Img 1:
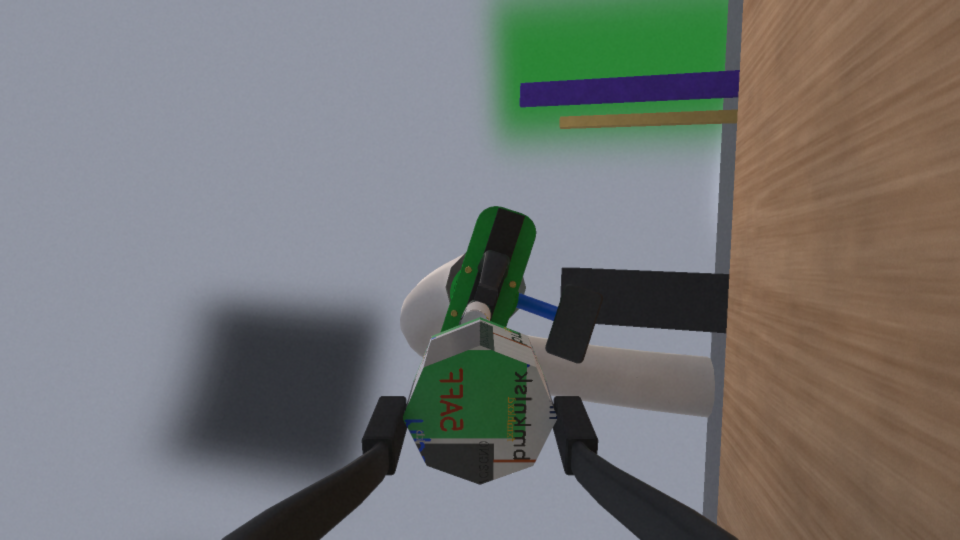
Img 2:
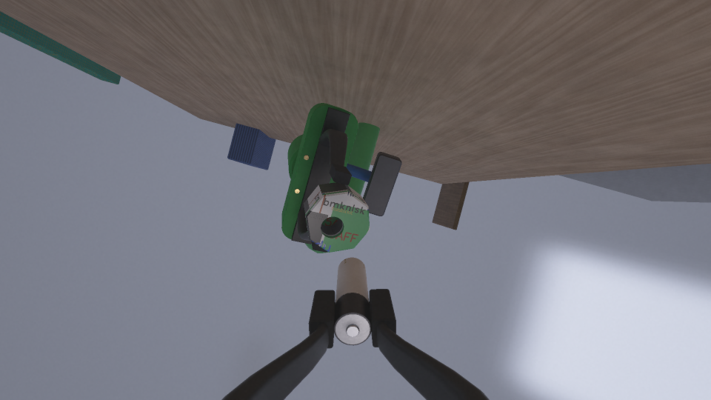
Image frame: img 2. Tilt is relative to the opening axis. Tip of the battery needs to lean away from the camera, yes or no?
No
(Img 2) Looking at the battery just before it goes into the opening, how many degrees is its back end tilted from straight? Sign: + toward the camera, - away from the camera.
+8°
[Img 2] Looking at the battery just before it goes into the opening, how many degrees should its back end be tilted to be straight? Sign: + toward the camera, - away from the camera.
-8°
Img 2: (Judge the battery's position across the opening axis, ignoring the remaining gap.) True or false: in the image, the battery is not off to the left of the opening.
True
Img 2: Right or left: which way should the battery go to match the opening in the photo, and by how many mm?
Left, 2.4 mm
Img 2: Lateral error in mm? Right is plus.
2.4 mm
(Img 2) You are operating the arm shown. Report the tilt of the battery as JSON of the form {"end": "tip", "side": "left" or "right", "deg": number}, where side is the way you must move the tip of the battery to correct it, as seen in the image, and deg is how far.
{"end": "tip", "side": "left", "deg": 8}
